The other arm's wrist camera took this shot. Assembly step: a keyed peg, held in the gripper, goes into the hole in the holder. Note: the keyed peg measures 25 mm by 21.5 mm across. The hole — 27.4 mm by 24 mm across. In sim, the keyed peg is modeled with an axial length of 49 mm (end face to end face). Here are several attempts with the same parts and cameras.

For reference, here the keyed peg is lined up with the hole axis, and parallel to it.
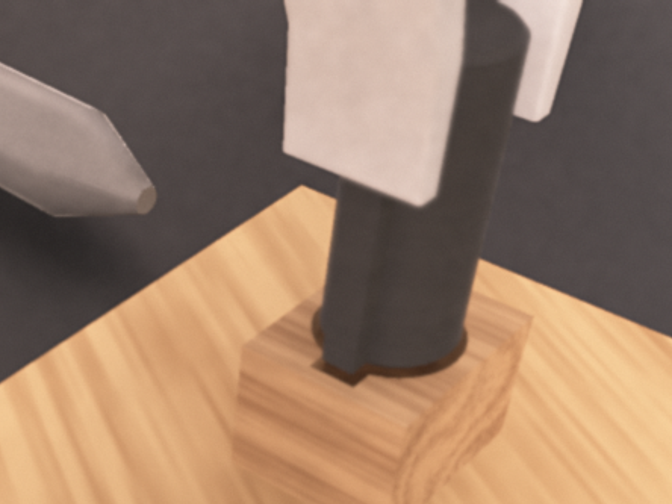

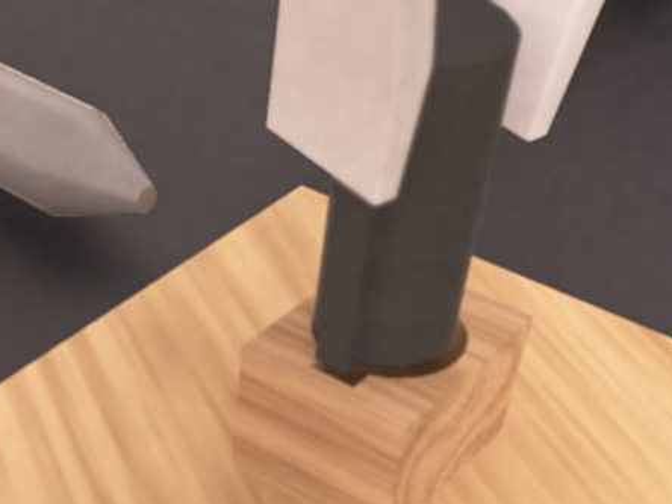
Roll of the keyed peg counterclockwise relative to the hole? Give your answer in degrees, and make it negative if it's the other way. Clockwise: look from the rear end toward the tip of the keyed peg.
0.0
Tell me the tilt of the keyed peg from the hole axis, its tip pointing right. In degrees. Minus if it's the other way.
0.2
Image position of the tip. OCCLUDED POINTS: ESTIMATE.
(382, 328)
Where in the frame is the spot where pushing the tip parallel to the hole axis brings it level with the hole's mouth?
(382, 330)

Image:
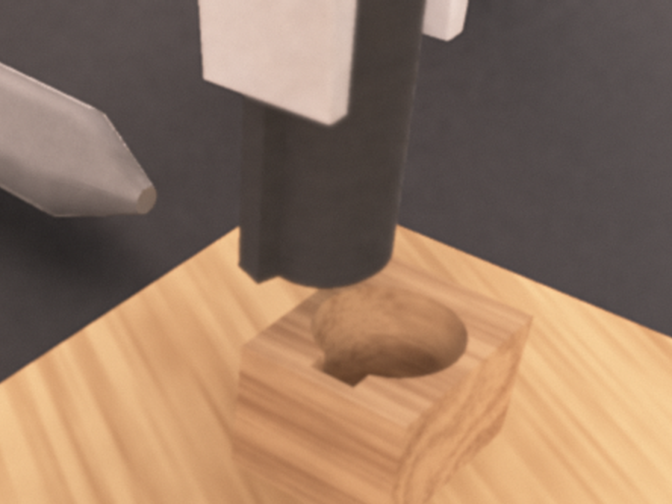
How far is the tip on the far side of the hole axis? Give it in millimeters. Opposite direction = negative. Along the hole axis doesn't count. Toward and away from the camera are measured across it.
11.2
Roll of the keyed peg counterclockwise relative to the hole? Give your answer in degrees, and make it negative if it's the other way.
-20.2
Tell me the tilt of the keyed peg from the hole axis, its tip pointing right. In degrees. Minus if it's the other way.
2.2
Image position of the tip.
(323, 253)
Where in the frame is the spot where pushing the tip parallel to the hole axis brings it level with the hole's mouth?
(319, 281)

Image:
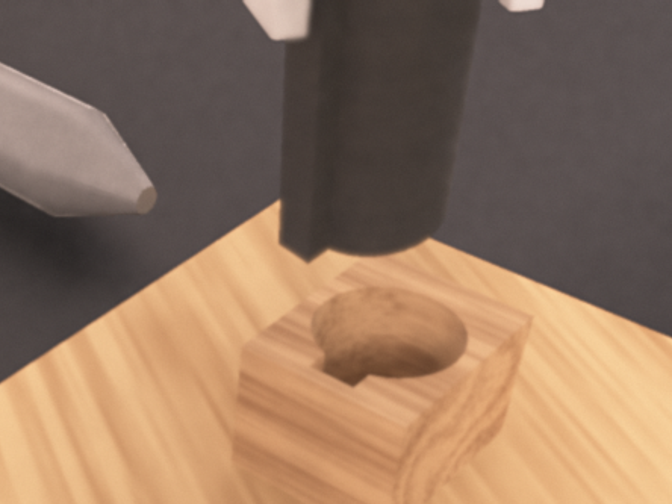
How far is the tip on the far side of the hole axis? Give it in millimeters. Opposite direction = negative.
-7.2
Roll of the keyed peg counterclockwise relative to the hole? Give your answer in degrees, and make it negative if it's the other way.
-8.3
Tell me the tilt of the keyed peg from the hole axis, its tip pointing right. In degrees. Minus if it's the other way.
2.2
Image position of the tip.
(366, 209)
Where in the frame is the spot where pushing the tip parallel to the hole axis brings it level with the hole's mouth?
(343, 353)

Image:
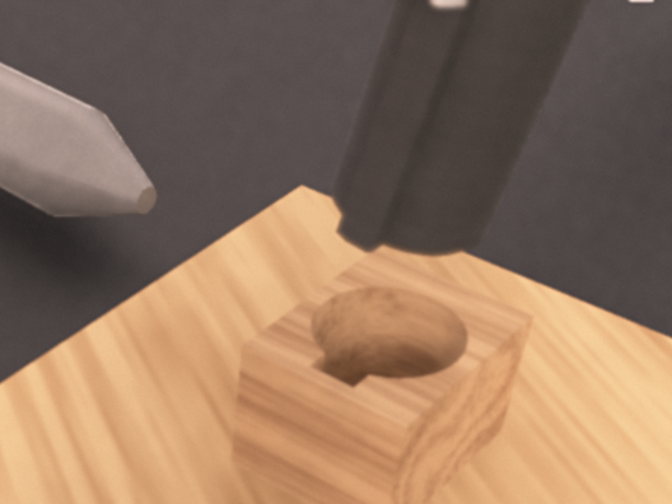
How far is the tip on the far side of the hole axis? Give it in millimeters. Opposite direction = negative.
-11.2
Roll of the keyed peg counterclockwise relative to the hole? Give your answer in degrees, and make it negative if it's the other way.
1.9
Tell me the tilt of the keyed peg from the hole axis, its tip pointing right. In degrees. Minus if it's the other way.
-10.0
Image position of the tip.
(405, 216)
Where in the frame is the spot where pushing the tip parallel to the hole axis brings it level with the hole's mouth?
(376, 373)

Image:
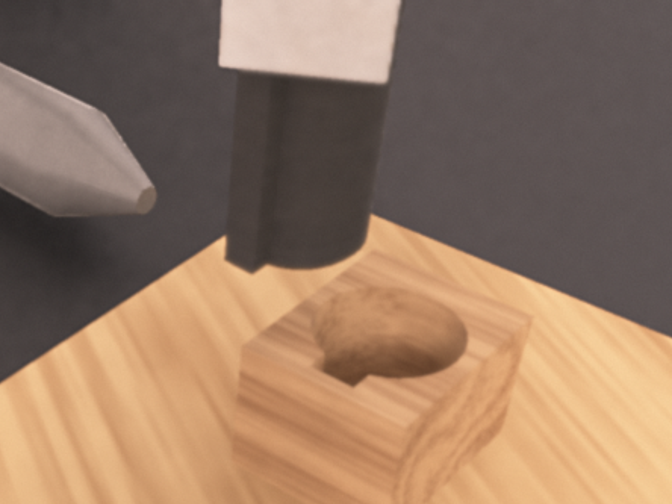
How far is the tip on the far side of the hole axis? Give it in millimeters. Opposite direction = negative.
7.3
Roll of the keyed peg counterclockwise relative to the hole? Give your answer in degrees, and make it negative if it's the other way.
-1.1
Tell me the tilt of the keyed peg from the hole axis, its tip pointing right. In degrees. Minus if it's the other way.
0.0
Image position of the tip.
(296, 235)
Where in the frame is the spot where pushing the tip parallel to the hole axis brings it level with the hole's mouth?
(289, 292)

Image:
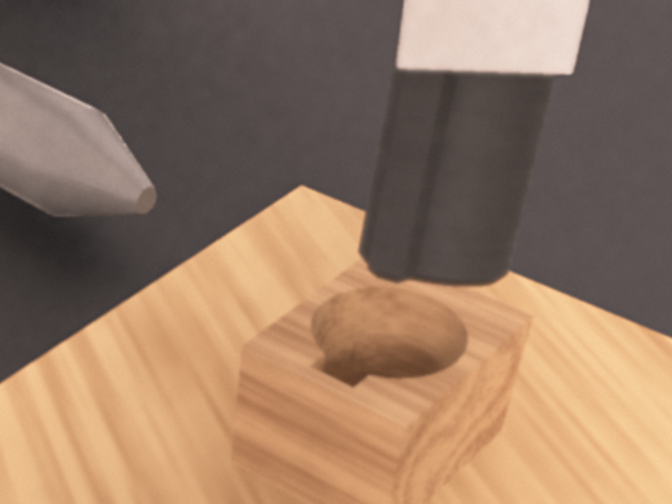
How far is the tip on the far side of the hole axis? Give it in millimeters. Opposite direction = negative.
-2.1
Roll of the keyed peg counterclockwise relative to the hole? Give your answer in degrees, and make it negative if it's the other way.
1.1
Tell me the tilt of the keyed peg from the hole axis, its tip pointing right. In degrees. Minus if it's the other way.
-0.7
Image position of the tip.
(430, 269)
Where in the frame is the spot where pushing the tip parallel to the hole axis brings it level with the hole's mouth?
(415, 342)

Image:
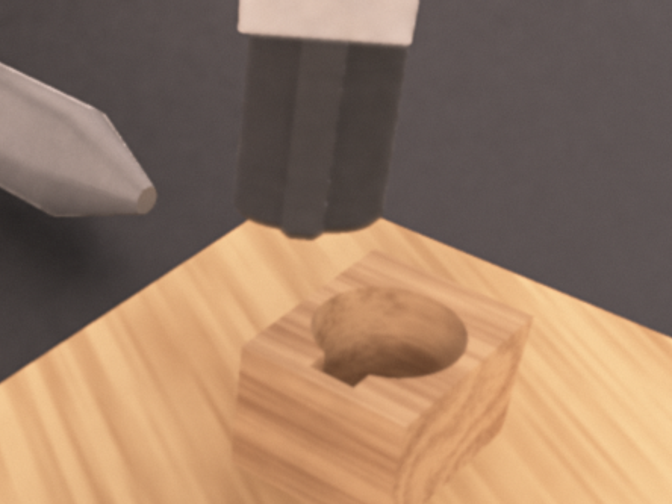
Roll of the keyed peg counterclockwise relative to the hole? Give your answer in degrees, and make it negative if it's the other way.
30.7
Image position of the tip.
(306, 215)
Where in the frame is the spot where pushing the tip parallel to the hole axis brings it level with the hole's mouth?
(292, 330)
